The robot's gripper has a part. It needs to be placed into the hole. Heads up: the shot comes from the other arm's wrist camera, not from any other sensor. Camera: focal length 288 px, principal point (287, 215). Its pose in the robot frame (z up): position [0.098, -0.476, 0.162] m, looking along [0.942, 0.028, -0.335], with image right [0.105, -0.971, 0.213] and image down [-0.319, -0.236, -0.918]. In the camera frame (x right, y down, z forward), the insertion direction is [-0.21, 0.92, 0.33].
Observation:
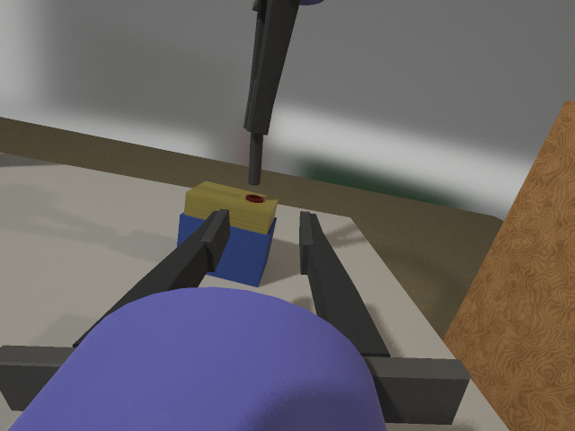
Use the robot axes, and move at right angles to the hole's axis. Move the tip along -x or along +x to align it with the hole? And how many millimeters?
Hard to tell from this view: probably between 1.0 mm -x and 11.0 mm +x. A closer look or another angle would help.
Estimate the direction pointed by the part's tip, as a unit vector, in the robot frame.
[0.05, -0.11, -0.99]
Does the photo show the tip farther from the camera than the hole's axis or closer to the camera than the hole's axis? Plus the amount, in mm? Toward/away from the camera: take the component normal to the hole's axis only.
Can't tell exactly from this view: somewhere between 9.0 mm closer and 5.0 mm farther. A closer look or another angle would help.
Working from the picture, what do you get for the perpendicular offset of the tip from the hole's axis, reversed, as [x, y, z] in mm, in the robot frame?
[0.9, -2.9, 0.0]
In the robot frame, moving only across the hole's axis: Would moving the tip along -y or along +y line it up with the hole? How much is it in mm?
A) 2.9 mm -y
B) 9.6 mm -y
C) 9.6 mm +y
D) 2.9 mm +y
A
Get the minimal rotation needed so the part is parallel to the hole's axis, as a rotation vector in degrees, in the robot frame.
[6, 3, 0]
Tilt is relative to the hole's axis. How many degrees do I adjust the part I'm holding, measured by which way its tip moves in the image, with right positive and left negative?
-7°
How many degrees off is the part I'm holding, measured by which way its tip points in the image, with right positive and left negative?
7°
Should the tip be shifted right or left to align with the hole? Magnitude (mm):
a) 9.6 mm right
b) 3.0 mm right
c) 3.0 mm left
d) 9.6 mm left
b
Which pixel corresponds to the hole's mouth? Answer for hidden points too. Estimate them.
(254, 197)
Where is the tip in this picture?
(254, 183)
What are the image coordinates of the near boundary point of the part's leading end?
(253, 185)
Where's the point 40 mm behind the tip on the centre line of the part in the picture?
(256, 140)
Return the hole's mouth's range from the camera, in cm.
27.7 cm
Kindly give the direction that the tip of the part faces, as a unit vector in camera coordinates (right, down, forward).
[-0.10, 0.92, 0.37]
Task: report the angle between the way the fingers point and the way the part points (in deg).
7°
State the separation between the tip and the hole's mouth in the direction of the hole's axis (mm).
12.9 mm
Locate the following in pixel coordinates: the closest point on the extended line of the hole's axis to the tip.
(257, 184)
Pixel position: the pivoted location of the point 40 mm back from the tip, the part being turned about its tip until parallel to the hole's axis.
(261, 141)
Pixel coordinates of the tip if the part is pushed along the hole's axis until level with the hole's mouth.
(251, 196)
